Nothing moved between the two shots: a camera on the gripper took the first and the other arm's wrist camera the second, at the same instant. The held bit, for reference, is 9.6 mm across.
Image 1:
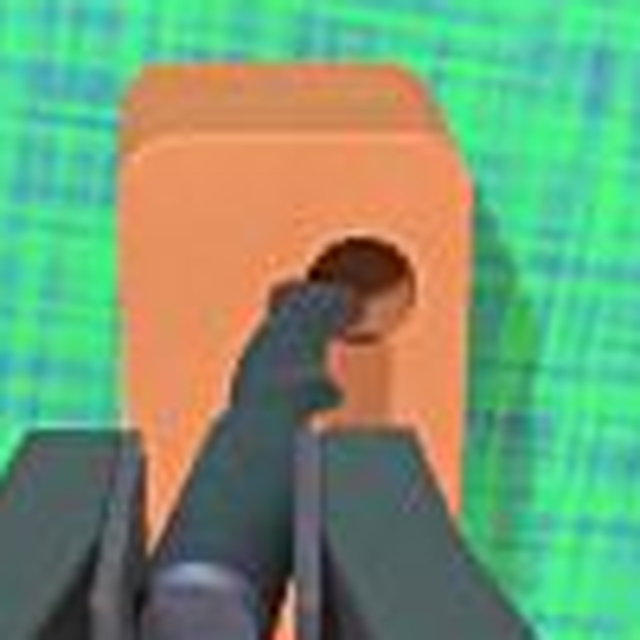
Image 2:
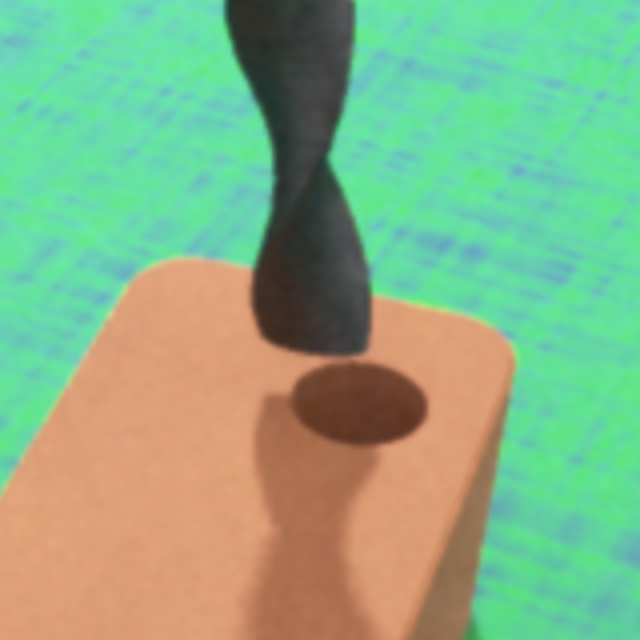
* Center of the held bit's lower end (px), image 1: (319, 303)
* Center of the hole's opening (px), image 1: (360, 291)
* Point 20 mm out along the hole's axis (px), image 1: (380, 368)
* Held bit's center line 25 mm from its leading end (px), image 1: (287, 390)
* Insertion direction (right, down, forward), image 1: [-0.12, -0.43, 0.90]
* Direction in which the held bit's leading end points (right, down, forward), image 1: [0.05, -0.37, 0.93]
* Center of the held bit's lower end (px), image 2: (313, 340)
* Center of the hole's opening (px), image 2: (358, 402)
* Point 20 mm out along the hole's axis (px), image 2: (386, 191)
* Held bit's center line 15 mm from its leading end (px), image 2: (301, 171)
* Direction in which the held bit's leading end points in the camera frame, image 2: [0.17, 0.80, 0.58]
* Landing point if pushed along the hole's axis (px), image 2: (308, 387)
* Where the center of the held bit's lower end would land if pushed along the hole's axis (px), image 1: (315, 286)
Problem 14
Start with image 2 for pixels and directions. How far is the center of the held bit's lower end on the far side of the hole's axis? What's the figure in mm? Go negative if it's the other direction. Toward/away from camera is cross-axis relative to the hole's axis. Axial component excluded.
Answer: +1
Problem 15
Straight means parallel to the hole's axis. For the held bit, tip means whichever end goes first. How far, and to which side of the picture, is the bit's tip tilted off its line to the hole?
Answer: 9° to the right
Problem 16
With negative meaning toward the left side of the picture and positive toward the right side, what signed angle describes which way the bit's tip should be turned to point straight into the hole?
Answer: -9°
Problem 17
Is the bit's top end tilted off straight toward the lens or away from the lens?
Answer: Away from the lens, 5 degrees.
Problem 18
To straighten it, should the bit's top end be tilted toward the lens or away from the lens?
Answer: Toward the lens, 5 degrees.
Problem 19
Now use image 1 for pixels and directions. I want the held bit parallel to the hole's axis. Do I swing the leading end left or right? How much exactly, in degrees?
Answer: 9° left
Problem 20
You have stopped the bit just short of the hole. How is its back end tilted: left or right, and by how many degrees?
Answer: Left, 9°
